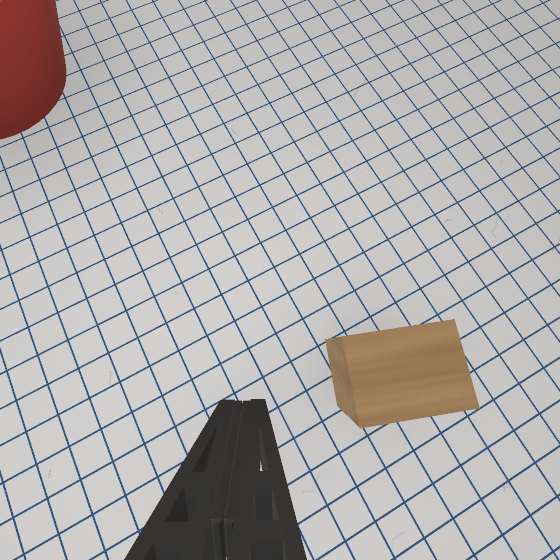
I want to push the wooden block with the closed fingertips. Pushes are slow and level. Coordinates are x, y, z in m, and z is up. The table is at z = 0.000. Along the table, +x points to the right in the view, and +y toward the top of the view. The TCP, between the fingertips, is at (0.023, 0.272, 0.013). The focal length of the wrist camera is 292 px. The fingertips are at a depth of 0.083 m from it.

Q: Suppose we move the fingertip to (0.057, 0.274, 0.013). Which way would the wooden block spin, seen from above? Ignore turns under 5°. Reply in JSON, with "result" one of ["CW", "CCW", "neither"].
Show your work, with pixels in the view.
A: The push goes from (243, 416) to (365, 409).
In the view, it goes mostly right.
The center of mass is at (388, 367).
The push's line passes below the center of mass.
Pushing right, below the center of mass, turns it counterclockwise.
Answer: {"result": "CCW"}
